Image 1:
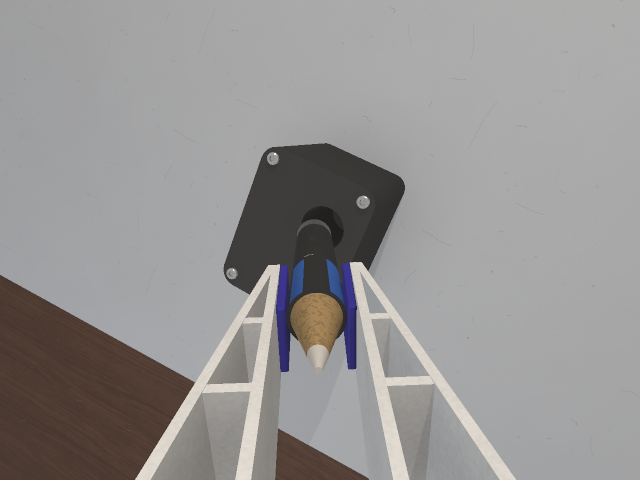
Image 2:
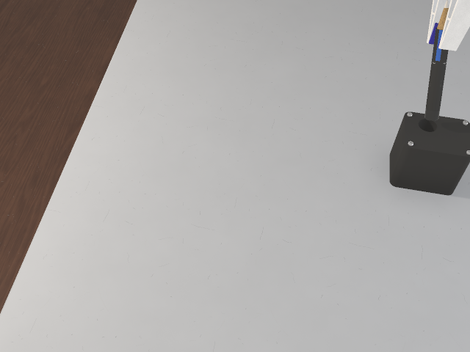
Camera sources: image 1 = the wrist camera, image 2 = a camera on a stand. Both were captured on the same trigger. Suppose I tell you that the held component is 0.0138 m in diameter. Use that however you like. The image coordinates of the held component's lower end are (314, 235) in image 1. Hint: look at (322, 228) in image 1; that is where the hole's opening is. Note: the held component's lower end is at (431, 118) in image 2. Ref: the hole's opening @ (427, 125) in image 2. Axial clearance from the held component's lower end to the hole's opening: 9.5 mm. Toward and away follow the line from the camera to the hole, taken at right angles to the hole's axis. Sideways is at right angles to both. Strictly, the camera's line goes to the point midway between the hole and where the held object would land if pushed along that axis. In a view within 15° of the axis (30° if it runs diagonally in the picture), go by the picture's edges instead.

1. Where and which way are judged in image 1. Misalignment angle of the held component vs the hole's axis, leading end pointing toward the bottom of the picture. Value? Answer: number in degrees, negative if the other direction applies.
-10.3
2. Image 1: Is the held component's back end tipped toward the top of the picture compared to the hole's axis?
no
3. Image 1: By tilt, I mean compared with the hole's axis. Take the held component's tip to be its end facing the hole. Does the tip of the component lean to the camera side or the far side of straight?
It leans to the far side, by 19.0°.
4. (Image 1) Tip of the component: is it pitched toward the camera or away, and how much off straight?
Away, 19.0°
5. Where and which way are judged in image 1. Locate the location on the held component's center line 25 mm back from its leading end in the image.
(314, 249)
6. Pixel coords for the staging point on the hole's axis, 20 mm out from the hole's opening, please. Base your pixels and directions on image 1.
(304, 238)
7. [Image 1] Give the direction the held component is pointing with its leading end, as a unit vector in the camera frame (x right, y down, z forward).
[-0.03, -0.20, 0.98]
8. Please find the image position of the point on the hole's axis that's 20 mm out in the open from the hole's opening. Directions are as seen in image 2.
(433, 111)
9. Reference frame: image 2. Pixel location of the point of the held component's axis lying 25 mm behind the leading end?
(434, 95)
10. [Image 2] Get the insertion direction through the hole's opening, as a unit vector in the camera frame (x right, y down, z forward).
[-0.03, 0.64, 0.76]
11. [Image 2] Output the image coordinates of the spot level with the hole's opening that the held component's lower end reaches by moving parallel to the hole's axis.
(428, 125)
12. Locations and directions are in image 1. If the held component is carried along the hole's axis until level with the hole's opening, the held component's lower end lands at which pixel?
(322, 231)
